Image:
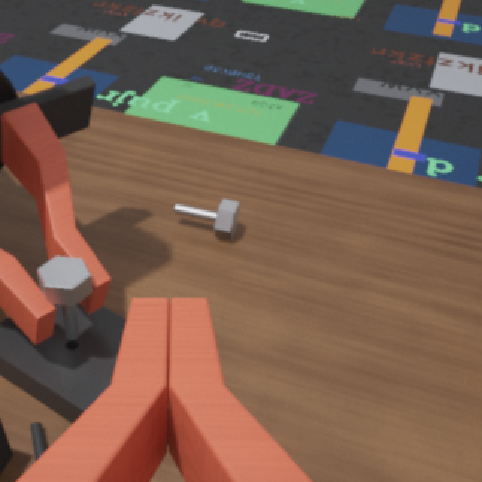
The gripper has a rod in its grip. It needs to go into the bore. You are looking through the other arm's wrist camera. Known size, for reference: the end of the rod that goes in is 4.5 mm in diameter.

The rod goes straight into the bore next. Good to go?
Not yet. Shift the rod 1 mm left. Then push it straight in.
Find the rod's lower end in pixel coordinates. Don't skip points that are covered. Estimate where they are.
(72, 336)
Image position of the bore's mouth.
(71, 344)
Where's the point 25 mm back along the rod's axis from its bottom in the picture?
(65, 282)
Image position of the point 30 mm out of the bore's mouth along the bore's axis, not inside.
(61, 281)
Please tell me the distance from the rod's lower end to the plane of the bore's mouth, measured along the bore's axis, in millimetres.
4 mm
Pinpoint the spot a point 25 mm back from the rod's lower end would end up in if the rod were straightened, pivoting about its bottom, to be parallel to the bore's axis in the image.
(63, 282)
